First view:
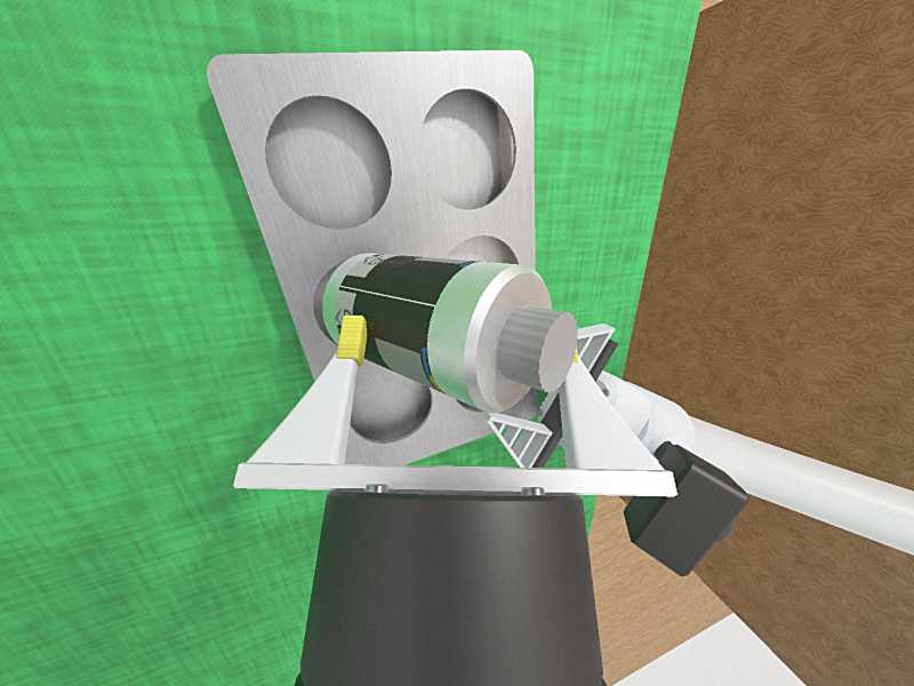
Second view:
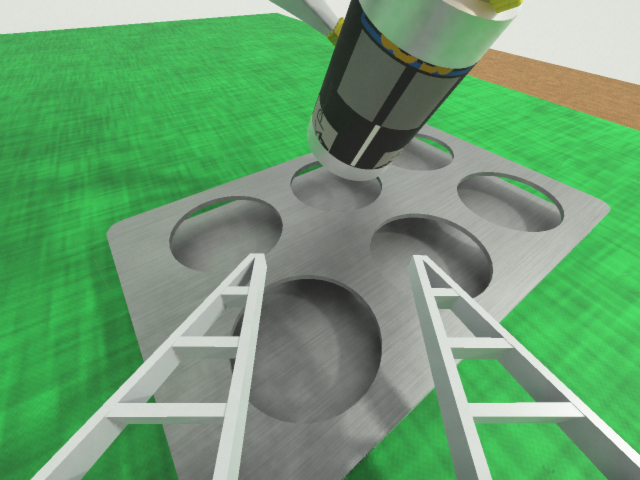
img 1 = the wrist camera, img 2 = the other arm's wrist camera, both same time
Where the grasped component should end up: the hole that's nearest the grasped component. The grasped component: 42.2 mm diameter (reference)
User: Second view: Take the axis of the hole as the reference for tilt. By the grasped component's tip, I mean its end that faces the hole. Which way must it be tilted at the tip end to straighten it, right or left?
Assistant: right
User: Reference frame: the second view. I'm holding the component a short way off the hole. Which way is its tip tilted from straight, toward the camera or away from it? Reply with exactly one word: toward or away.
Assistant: away
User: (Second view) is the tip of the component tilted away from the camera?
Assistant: yes
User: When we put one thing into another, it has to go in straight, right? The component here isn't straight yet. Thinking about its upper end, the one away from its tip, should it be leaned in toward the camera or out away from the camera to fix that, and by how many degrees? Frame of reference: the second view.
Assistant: Out away from the camera, 21 degrees.
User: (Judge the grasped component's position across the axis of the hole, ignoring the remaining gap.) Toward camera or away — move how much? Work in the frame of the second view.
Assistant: 4.3 mm toward the camera.
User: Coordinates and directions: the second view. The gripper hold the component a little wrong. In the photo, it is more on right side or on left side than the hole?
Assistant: Right side
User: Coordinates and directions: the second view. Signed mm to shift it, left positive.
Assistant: 5.0 mm
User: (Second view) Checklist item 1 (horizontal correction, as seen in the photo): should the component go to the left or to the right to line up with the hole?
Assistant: Left
